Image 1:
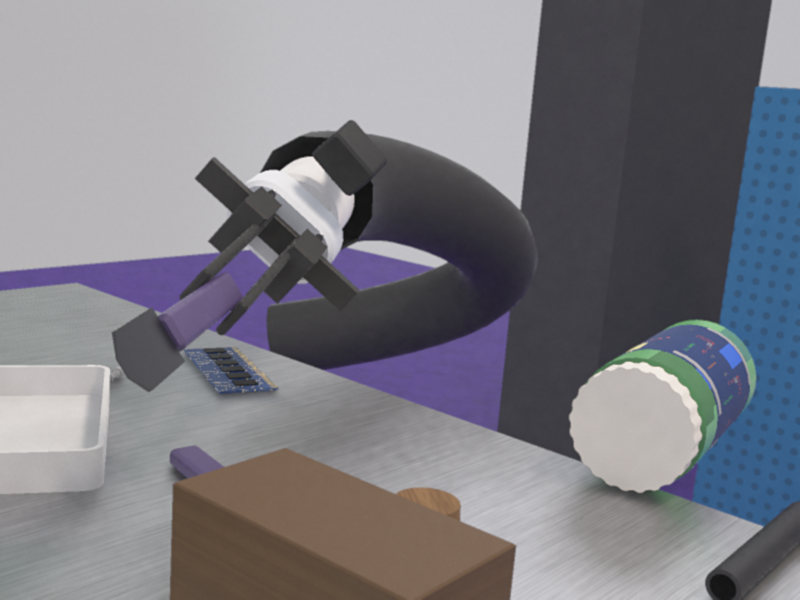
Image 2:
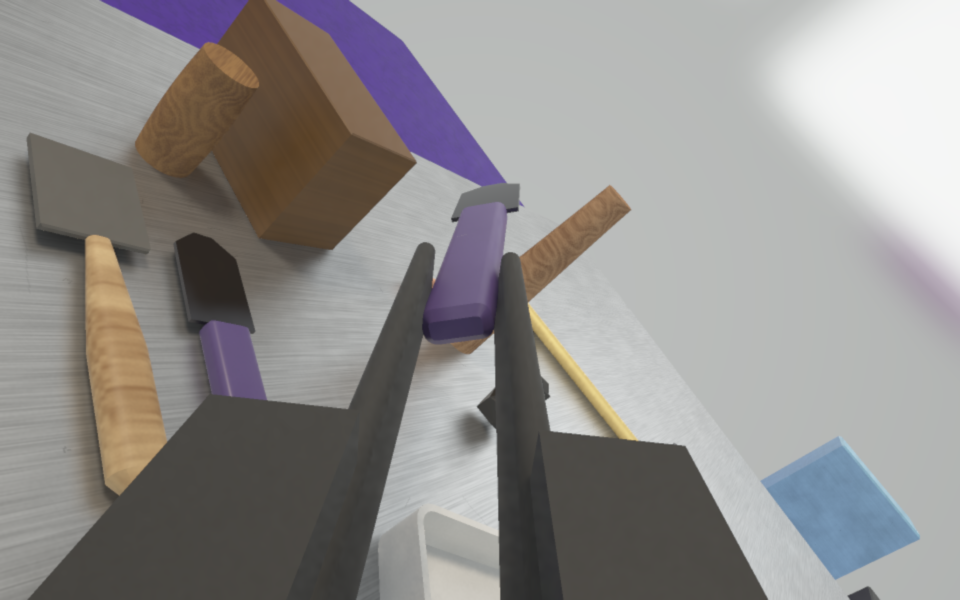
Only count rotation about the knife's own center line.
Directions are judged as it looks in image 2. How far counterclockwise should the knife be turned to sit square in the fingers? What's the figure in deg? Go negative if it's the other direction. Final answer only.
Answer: -18
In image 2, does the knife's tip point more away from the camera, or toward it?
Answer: away
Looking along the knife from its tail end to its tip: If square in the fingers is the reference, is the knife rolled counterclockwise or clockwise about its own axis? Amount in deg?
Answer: 18° counterclockwise
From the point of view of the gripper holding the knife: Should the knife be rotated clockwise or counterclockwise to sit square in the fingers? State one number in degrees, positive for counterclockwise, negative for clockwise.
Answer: -18
